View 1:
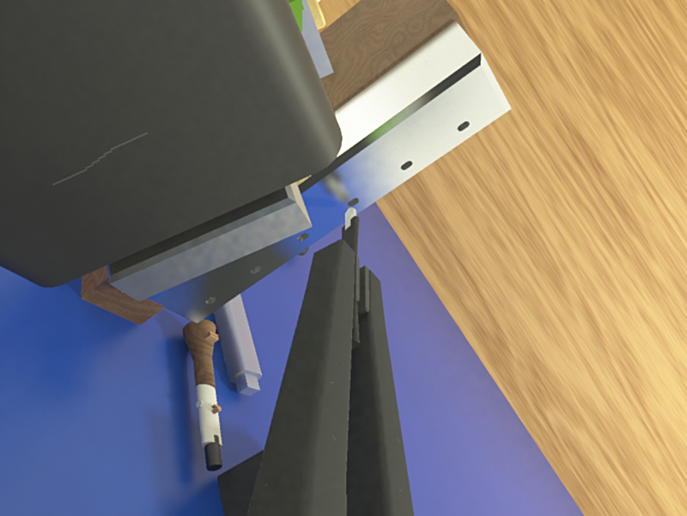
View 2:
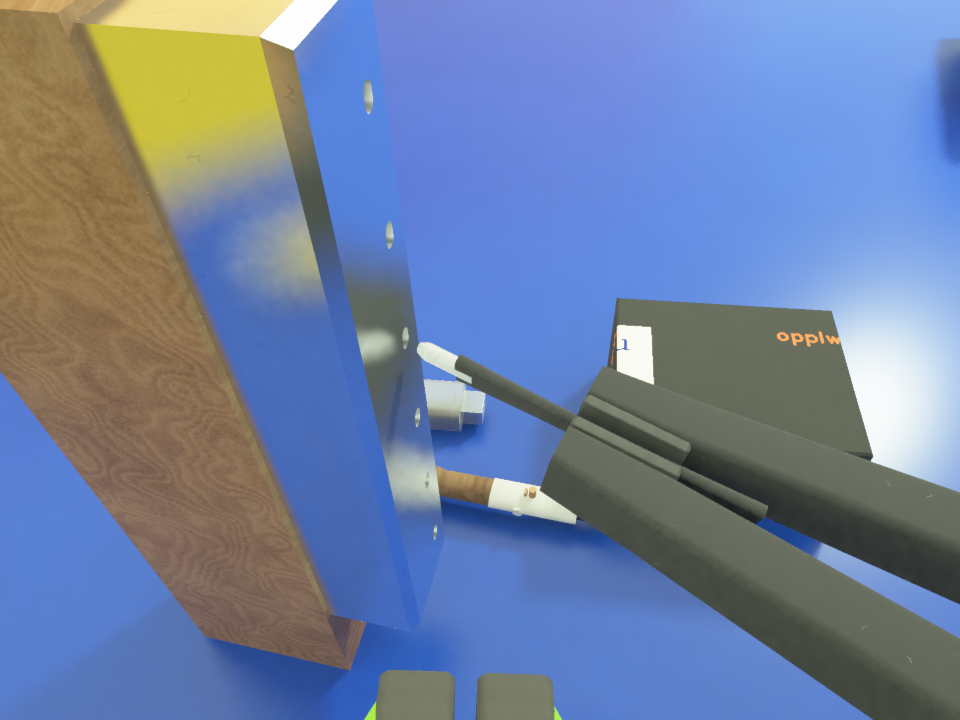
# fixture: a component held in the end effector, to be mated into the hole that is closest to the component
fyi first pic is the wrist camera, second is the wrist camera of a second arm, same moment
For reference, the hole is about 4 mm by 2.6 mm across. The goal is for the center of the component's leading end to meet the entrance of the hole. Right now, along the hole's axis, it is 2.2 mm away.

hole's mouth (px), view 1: (353, 202)
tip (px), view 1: (350, 209)
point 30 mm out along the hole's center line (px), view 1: (381, 272)
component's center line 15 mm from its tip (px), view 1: (350, 240)
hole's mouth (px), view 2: (405, 337)
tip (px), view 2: (419, 347)
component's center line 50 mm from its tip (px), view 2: (716, 496)
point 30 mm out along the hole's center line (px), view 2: (595, 365)
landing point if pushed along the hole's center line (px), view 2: (406, 345)
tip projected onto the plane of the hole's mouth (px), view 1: (348, 205)

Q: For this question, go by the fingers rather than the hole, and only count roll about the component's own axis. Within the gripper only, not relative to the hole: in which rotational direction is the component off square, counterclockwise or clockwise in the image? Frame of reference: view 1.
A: Counterclockwise

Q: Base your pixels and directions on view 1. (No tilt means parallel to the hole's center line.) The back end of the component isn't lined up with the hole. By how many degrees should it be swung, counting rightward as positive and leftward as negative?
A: +13°

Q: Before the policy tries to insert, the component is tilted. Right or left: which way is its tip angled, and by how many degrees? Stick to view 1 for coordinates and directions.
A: Right, 13 degrees

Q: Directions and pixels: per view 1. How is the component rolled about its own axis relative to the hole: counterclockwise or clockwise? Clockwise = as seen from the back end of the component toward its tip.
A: counterclockwise

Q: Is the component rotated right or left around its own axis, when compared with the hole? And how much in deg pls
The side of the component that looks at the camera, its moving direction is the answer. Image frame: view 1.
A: left, 17 degrees

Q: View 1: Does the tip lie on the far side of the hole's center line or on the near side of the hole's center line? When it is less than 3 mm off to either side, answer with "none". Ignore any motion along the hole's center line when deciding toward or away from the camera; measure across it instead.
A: none

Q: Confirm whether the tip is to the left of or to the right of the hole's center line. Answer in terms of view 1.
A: left

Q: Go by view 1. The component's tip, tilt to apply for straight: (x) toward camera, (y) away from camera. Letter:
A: x

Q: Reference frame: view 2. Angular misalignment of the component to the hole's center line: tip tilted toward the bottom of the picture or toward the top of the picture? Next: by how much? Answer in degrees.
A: up, 17 degrees

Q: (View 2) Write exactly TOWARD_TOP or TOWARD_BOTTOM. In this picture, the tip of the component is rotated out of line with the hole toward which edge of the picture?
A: TOWARD_TOP

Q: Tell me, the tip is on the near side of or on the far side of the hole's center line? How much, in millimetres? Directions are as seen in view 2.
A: far side, 1.2 mm
